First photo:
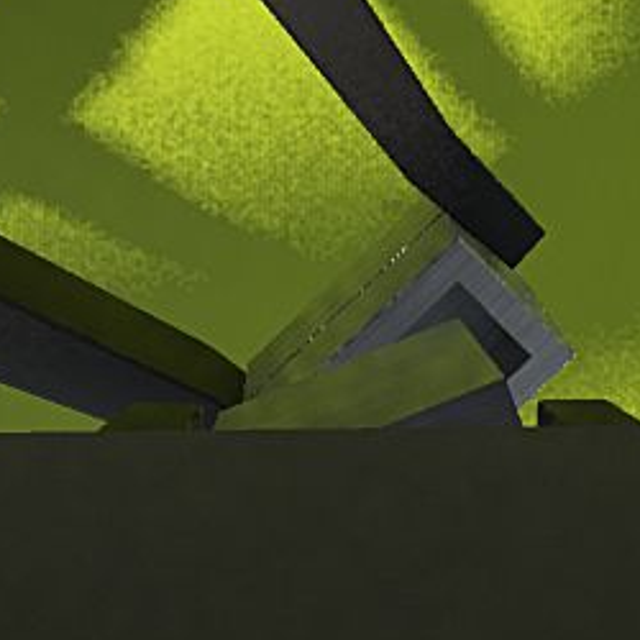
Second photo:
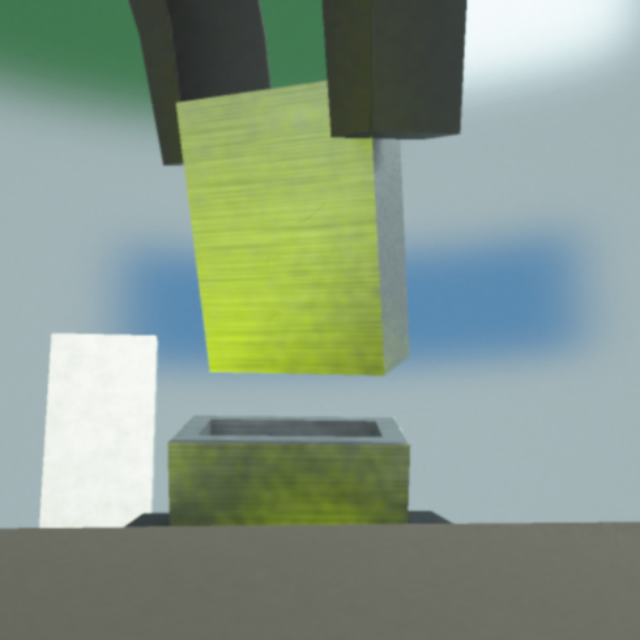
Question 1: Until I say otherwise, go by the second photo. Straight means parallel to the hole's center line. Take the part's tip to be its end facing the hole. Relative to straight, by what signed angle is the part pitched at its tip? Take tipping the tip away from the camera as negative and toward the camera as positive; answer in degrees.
-6°

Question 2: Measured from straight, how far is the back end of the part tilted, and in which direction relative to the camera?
6°, toward the camera

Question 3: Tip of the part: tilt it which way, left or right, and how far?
5° to the left

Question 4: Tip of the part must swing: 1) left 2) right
1

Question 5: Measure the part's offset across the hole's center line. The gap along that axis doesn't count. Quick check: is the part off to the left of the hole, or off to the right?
It's off to the right.

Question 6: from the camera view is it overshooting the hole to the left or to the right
to the right

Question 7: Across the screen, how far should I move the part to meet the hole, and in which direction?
3.0 mm to the left

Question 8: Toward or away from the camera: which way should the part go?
Away from the camera

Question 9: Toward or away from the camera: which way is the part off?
Toward the camera
